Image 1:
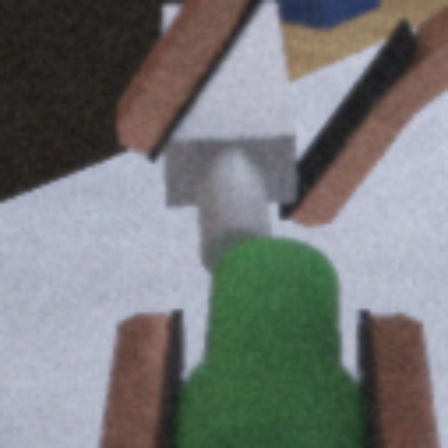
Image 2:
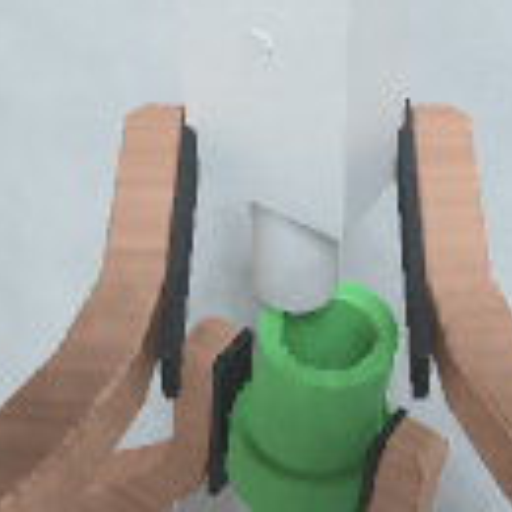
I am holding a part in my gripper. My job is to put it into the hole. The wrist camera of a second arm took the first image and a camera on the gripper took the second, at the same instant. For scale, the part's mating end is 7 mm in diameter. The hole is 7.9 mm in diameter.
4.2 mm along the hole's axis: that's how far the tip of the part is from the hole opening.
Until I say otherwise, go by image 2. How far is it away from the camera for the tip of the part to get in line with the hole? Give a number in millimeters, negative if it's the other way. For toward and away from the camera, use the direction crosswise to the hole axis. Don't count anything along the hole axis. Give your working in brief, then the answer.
Image 2: tip at [296, 282], hole at [328, 331]
Image 1: tip at [237, 257], hole at [274, 285]
Let g be the gap along the axis, d the offset away from image 2's camera, and s the offset to the right in image 2
s ≈ -3.3 mm
In image 2 it looks 3.7 mm out along the axis: 0.59 g + 0.81 d + 0.02 s = 3.7
In image 1 it looks 2.6 mm out along the axis: 0.66 g - 0.69 d - 0.3 s = 2.6
Solving: g = 4.1 mm, d = 1.6 mm
=> -1.6

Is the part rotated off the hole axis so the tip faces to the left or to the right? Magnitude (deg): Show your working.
Tip at [296, 282]
20 mm back along its center line: [294, 111]
If it were straight, that would be at [318, 120]
The difference has a component of 25.5 px to the left
At about 13.68 px/mm, that's 25.5 / 13.68 = 1.9 mm
Its rear end leans asin(1.9 / 20) = 5° that way, so its tip points to the right
=> right, 5 degrees

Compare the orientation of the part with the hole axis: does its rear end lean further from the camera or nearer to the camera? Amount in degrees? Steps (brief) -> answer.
If it were straight, the part would be seen about 38° from end-on
It's seen about 40° from end-on
Its rear end leans 40 - 38 = 2° further from the camera, so its tip points nearer to the camera
=> further, 2 degrees
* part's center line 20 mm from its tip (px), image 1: [227, 136]
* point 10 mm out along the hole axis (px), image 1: [277, 218]
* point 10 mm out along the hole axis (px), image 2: [341, 260]
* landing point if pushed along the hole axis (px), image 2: [292, 311]
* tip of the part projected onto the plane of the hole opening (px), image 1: [235, 286]

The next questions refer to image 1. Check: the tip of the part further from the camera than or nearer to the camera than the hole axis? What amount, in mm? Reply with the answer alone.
further, 0.3 mm
